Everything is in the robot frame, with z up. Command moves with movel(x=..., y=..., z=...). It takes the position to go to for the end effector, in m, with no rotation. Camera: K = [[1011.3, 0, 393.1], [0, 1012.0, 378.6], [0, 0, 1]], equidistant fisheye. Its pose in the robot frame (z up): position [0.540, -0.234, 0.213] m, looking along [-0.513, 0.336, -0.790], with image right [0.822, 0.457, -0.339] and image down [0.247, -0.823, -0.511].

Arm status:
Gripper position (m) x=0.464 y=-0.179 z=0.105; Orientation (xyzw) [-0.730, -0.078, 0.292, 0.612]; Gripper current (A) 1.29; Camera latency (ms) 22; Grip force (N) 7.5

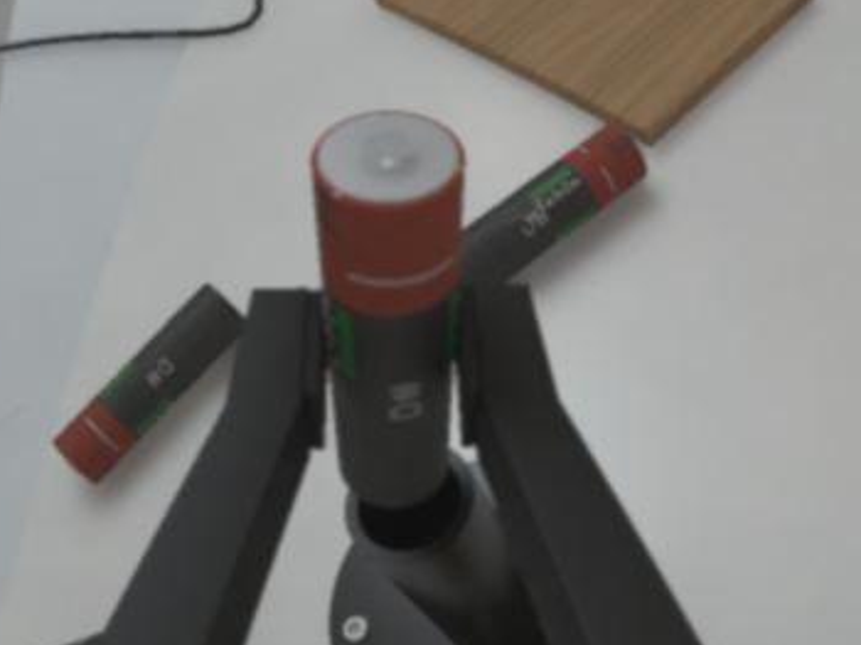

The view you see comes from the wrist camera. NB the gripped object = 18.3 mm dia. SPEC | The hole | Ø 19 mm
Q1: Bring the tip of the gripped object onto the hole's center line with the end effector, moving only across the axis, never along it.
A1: movel(x=0.466, y=-0.182, z=0.105)
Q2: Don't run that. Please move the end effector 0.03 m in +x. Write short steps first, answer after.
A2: Now at x=0.464 y=-0.179 z=0.105
Move by x=0.030 y=0.000 z=0.000
x: 0.464 + 0.030 = 0.494
y: -0.179 + 0.000 = -0.179
z: 0.105 + 0.000 = 0.105
Final answer: movel(x=0.494, y=-0.179, z=0.105)
